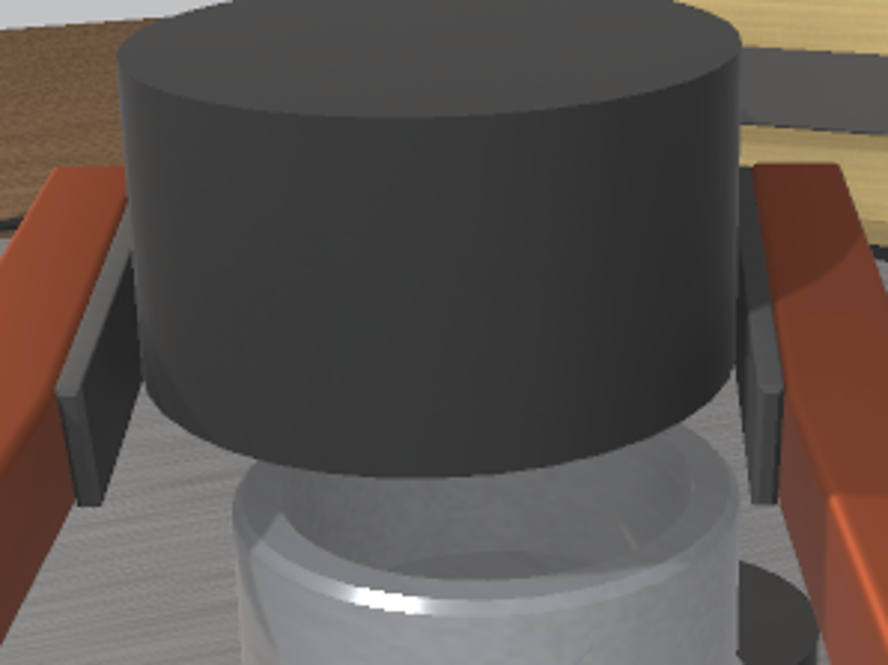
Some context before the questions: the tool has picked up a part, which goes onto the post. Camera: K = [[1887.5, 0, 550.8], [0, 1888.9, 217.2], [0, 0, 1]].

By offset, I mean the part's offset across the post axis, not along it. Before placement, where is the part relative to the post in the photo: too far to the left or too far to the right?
It's too far to the left.
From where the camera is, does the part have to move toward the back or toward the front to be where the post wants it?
front
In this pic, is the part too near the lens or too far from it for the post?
Too far
